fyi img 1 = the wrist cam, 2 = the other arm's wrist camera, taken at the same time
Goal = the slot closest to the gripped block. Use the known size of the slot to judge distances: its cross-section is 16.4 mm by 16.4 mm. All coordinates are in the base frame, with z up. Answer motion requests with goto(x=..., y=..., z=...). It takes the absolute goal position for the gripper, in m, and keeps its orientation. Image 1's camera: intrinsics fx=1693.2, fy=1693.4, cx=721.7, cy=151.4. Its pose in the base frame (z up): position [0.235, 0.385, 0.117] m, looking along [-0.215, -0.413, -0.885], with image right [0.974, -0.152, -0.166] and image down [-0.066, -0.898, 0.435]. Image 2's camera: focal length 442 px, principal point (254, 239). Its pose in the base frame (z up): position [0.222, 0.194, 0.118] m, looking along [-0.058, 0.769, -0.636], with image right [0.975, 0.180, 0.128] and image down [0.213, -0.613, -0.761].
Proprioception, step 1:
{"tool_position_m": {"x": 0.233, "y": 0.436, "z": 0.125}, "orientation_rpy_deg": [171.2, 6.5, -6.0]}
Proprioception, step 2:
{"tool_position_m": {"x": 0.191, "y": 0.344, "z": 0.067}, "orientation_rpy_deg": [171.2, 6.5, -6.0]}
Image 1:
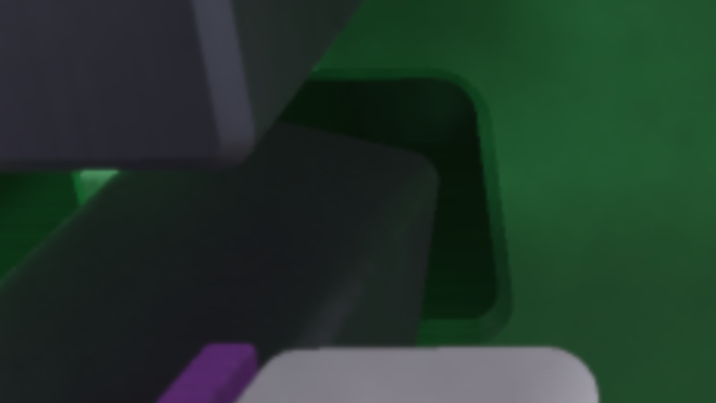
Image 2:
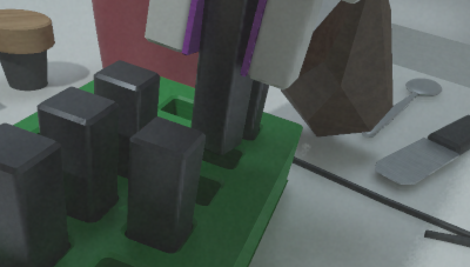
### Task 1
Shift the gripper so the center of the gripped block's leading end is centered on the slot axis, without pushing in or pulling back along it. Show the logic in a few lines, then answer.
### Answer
Now at {"x": 0.191, "y": 0.344, "z": 0.067}
Move by {"x": 0.002, "y": 0.000, "z": 0.000}
x: 0.191 + 0.002 = 0.193
y: 0.344 + 0.000 = 0.344
z: 0.067 + 0.000 = 0.067
Final answer: goto(x=0.193, y=0.344, z=0.067)

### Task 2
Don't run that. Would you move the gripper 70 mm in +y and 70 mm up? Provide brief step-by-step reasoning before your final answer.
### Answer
Now at {"x": 0.191, "y": 0.344, "z": 0.067}
Move by {"x": 0.000, "y": 0.070, "z": 0.070}
x: 0.191 + 0.000 = 0.191
y: 0.344 + 0.070 = 0.414
z: 0.067 + 0.070 = 0.137
Final answer: goto(x=0.191, y=0.414, z=0.137)

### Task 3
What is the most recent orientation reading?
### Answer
[171.2, 6.5, -6.0]
